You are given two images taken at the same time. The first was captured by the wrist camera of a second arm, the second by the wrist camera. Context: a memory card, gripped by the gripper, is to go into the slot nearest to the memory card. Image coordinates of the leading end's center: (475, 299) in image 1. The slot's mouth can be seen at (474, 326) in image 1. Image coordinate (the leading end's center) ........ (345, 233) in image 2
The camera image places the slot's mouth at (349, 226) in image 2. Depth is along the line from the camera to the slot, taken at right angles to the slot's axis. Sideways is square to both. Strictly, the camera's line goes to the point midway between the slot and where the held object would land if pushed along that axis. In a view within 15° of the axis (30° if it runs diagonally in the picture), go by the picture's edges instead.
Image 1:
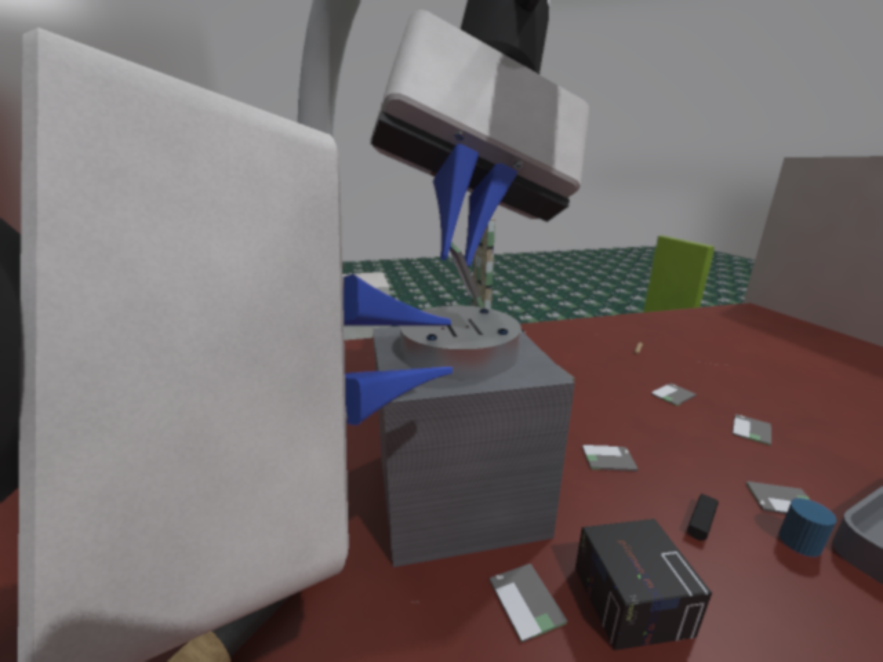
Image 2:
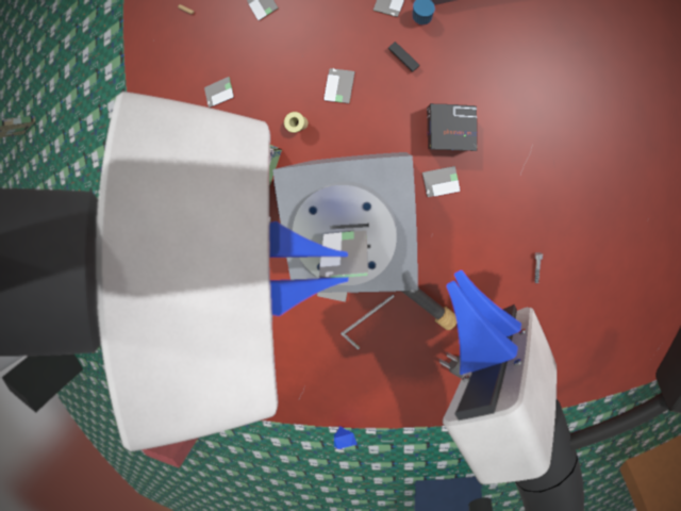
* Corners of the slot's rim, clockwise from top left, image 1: (466, 319), (470, 318), (483, 334), (478, 335)
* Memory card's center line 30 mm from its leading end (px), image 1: (454, 249)
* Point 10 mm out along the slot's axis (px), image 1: (475, 309)
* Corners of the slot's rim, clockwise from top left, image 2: (329, 225), (368, 223), (369, 227), (329, 229)
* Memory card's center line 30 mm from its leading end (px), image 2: (343, 273)
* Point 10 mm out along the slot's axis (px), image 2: (346, 230)
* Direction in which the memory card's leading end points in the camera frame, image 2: [0.04, -0.70, 0.71]
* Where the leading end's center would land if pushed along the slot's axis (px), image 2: (349, 226)
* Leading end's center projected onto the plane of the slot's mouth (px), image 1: (474, 326)
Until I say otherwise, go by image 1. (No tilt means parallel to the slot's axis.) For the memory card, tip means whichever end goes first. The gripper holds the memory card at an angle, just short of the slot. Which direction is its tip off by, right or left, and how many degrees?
Right, 22 degrees
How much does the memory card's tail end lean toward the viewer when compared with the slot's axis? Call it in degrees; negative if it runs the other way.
+12
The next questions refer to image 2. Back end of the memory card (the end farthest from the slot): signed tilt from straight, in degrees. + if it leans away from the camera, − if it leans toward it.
18°
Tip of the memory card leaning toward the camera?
Yes
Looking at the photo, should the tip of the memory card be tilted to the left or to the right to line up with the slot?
To the right.
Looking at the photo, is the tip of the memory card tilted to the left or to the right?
To the left.
